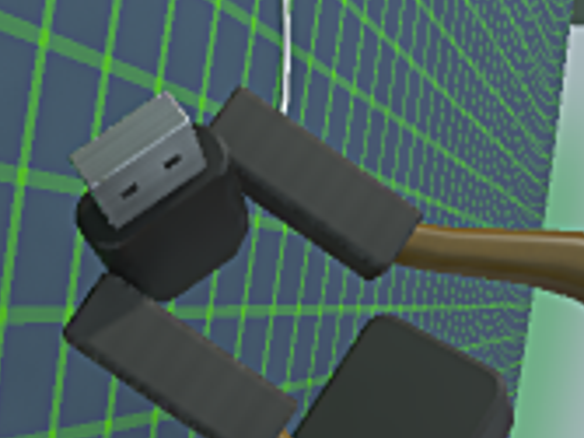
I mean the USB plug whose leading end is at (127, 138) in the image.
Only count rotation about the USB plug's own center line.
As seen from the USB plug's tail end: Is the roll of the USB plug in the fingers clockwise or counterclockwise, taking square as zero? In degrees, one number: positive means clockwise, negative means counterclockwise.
-21
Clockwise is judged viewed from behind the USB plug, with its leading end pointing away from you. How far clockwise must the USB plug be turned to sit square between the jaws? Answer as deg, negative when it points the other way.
+21
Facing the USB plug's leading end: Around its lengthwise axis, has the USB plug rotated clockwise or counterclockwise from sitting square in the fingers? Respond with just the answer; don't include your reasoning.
clockwise
